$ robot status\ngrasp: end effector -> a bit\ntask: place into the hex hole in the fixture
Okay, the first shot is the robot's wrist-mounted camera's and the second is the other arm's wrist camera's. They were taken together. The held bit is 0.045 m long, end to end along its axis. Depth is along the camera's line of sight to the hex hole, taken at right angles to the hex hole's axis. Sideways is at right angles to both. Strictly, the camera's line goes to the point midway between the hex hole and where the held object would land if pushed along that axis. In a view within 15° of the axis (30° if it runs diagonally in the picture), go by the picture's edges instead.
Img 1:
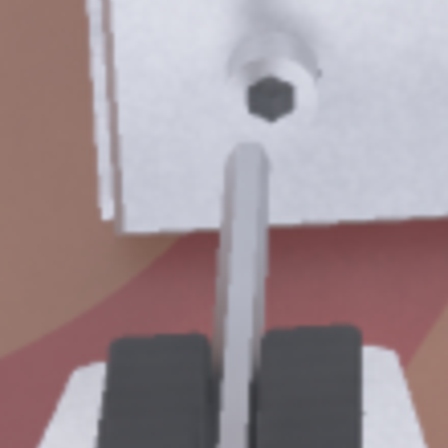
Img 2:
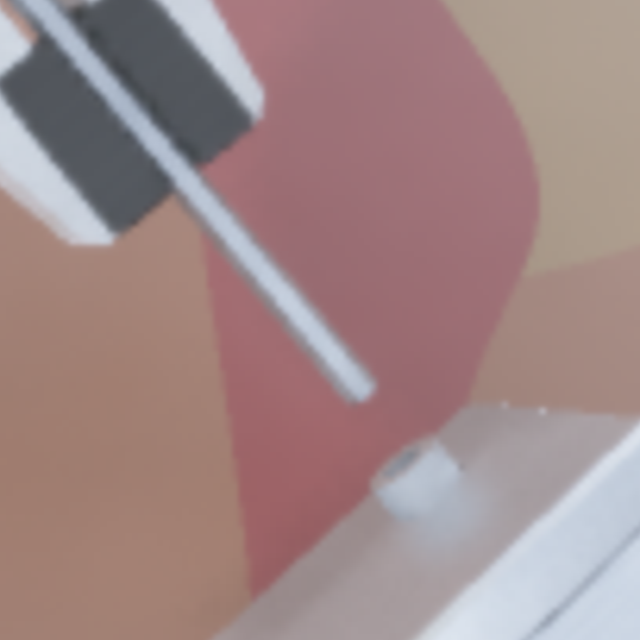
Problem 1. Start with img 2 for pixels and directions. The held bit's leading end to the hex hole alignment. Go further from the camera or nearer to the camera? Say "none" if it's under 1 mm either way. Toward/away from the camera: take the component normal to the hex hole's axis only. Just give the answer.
nearer

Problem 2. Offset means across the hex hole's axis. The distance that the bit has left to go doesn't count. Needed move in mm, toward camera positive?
1.3 mm

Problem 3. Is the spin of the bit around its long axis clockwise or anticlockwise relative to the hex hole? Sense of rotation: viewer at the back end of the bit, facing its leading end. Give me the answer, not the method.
anticlockwise

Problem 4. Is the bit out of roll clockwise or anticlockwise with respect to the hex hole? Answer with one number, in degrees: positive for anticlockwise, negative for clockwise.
23

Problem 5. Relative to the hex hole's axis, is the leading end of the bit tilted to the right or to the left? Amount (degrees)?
0°
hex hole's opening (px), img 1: (271, 98)
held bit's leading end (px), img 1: (248, 158)
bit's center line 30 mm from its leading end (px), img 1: (232, 432)
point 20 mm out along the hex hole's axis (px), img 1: (264, 256)
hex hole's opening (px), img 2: (402, 462)
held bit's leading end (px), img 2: (364, 395)
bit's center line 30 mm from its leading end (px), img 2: (127, 113)
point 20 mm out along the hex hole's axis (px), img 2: (249, 281)
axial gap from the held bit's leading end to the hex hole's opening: 6.2 mm
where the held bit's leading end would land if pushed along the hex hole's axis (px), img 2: (410, 450)
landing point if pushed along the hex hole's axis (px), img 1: (250, 112)
